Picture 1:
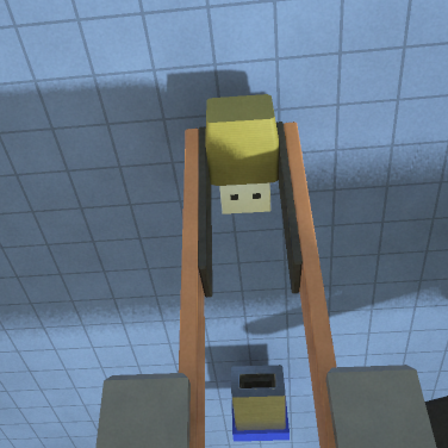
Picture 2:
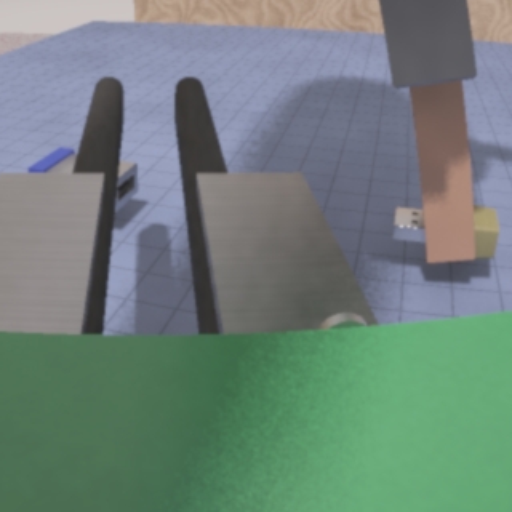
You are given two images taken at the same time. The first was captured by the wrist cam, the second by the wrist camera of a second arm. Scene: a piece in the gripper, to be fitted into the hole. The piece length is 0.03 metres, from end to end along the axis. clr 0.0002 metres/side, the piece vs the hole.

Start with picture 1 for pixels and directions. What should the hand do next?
It's lined up and straight, so push it straight in.
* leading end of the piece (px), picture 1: (246,206)
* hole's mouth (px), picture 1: (257,380)
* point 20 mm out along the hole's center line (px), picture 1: (255,349)
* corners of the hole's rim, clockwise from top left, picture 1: (239,374), (274,373), (276,387), (239,388)
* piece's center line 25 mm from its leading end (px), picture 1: (240,126)
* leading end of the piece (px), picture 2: (394,222)
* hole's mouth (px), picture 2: (126,187)
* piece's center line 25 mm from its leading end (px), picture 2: (478,231)
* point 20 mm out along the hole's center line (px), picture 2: (184,195)
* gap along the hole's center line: 85 mm
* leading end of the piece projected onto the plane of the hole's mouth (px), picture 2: (126,187)
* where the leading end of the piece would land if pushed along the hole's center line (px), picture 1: (257,381)
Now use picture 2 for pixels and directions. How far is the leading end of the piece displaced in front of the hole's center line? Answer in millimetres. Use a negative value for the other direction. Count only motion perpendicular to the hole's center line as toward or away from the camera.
0
